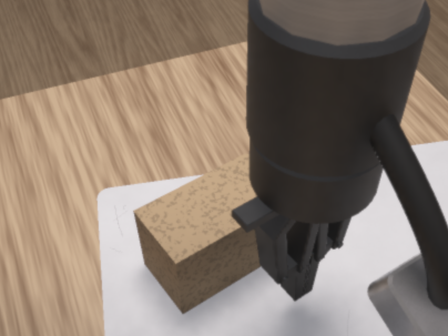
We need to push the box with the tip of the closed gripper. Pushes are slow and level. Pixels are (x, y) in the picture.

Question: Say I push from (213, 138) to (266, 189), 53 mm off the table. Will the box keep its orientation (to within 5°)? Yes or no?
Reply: No
